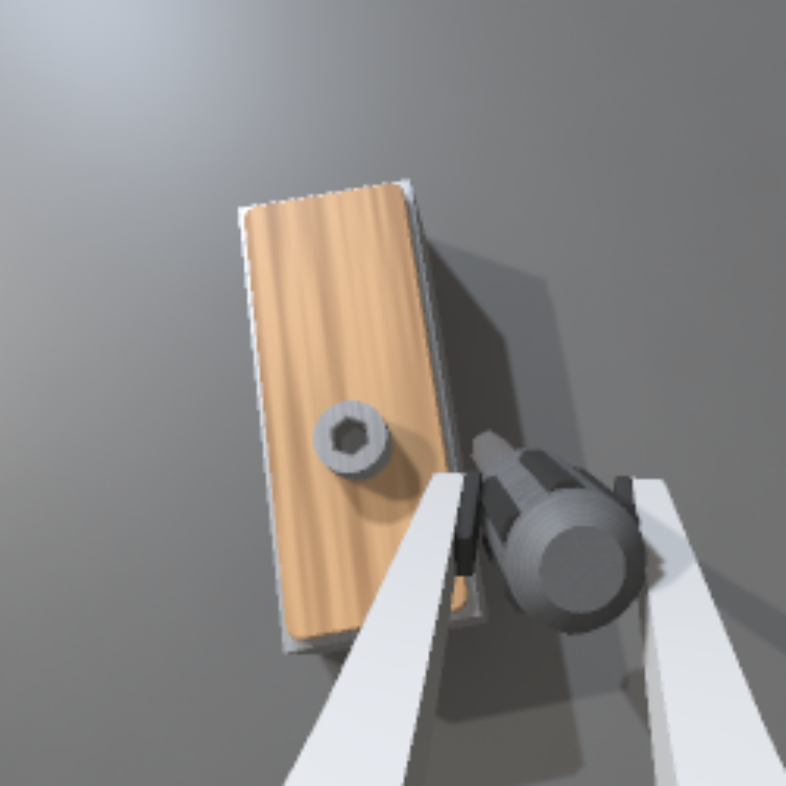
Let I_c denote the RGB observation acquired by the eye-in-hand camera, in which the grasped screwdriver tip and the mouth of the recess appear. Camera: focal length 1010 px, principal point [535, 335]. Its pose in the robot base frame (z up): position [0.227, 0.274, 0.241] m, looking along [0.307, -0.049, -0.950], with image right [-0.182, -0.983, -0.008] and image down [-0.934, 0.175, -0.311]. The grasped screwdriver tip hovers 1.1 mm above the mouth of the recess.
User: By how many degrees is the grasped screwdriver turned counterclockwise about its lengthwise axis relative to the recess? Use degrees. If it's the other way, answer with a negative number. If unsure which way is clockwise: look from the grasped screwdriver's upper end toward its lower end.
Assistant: -12

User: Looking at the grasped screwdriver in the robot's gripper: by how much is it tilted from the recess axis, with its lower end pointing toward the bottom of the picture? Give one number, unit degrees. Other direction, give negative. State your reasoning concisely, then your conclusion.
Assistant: Lower end at [488, 448]
50 mm back along its center line: [522, 492]
If it were straight, that would be at [470, 379]
The difference has a component of 108.0 px toward the bottom of the picture
At about 6.65 px/mm, that's 108.0 / 6.65 = 16.2 mm
Its upper end leans asin(16.2 / 50) = 19° that way, so its lower end points toward the top of the picture
Answer: -19

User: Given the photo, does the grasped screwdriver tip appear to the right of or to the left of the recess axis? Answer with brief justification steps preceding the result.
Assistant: Lower end at [488, 448], recess at [349, 436]
Gap along the axis ≈ 1.1 mm
Pushed straight in, it lands at [488, 449]
Its miss has a component of 139.1 px right
Scale that way ≈ 5.07 px/mm
Offset = 139.1 / 5.07 = 27.4 mm
Answer: right

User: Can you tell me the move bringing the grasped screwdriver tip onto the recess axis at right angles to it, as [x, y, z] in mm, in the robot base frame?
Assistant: [7.6, 26.5, 0.0]

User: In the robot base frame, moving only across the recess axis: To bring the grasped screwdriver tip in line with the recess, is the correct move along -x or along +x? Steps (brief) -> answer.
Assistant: Move right ≈ -27.4 mm, along [-0.18, -0.98, 0.00]
Move toward the bottom of the picture ≈ -2.7 mm, along [-0.98, 0.18, 0.00]
x: -27.4 × -0.18 + -2.7 × -0.98 = 7.6 mm
Answer: +x

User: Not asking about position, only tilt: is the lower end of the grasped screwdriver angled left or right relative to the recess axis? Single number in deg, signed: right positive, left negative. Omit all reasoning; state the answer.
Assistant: -9

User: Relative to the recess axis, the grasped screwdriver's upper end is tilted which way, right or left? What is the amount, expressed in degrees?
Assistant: 9° right

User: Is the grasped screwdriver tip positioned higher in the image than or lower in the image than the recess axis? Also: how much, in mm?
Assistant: 2.7 mm lower

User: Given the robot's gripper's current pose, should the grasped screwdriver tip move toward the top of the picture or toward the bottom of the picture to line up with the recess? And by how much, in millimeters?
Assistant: 2.7 mm up

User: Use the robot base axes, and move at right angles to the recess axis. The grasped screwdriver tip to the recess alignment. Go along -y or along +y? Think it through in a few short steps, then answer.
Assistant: Move right ≈ -27.4 mm, along [-0.18, -0.98, 0.00]
Move toward the bottom of the picture ≈ -2.7 mm, along [-0.98, 0.18, 0.00]
y: -27.4 × -0.98 + -2.7 × 0.18 = 26.4 mm
Answer: +y

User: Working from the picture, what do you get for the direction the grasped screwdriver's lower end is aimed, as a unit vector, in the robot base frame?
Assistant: [0.35, 0.09, -0.93]

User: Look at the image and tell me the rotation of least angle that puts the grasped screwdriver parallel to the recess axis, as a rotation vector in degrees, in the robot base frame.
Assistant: [-5, 20, 0]
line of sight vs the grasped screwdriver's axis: 9°
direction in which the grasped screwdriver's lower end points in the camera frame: [-0.15, -0.02, 0.99]
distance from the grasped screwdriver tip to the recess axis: 27.6 mm
